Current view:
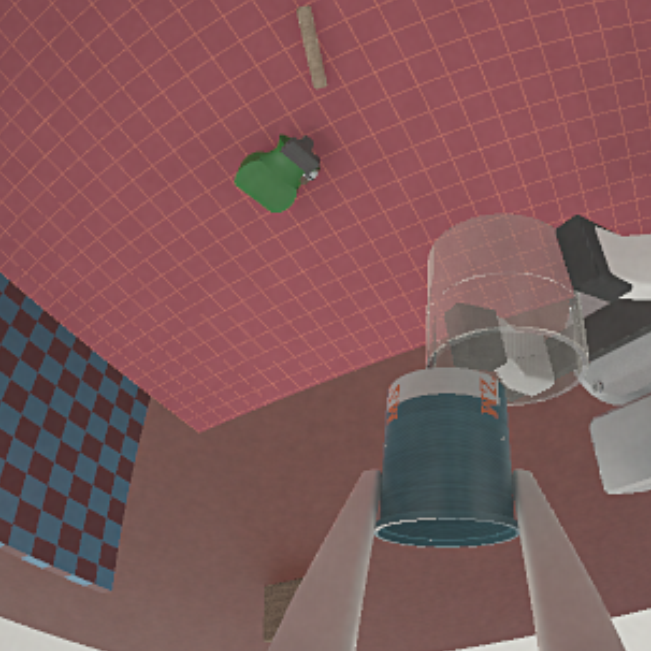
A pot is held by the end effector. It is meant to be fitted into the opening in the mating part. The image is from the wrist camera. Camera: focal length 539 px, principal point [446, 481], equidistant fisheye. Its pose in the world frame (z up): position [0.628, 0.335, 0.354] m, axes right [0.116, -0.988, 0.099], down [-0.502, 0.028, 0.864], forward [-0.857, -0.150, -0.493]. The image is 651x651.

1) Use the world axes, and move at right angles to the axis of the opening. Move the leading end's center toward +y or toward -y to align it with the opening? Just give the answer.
-y

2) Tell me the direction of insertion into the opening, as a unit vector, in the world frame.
[0.23, -0.07, -0.97]

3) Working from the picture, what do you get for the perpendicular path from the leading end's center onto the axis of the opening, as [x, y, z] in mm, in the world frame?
[7.2, -16.3, 2.9]

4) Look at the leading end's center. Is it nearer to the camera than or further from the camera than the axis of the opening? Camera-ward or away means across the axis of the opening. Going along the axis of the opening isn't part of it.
further

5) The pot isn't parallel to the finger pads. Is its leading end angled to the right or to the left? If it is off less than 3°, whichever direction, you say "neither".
neither
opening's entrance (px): [507, 372]
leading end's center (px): [446, 395]
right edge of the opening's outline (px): [581, 371]
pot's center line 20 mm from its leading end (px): [446, 461]
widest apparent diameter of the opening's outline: 150 px
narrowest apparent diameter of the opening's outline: 71 px
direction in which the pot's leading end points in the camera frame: [0.00, -0.96, 0.29]
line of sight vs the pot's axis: 64°
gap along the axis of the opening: 5.1 mm
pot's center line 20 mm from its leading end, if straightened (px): [446, 461]
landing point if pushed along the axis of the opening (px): [446, 380]
